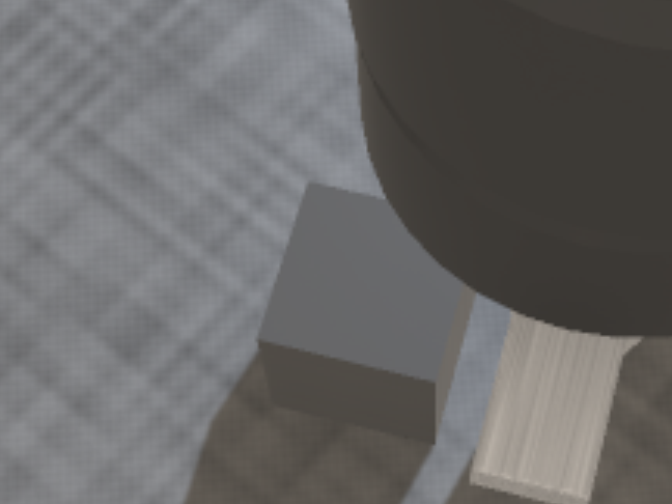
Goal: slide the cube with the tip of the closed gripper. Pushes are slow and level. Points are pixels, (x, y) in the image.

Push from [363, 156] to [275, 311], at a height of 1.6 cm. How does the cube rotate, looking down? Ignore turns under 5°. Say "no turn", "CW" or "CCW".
CCW

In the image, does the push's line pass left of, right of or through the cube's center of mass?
Left of it

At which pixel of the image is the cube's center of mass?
[372, 316]

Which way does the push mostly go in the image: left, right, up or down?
down
